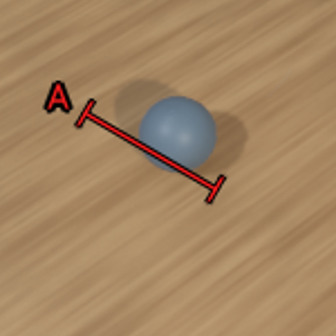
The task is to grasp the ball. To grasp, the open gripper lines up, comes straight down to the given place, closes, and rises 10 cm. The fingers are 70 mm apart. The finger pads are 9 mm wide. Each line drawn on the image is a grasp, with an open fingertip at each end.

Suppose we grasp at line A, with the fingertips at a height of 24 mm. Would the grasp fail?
Yes.
